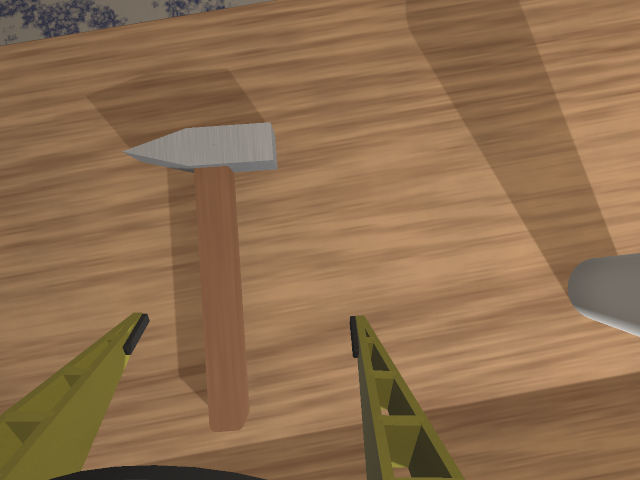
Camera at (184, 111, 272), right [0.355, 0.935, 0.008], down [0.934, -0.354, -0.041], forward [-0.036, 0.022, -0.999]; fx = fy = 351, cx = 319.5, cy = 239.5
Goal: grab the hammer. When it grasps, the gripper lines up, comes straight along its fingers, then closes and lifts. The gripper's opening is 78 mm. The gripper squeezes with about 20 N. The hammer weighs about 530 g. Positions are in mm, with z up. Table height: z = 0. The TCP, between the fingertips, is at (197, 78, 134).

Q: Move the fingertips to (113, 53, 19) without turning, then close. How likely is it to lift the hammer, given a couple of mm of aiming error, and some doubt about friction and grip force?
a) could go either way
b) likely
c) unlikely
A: a
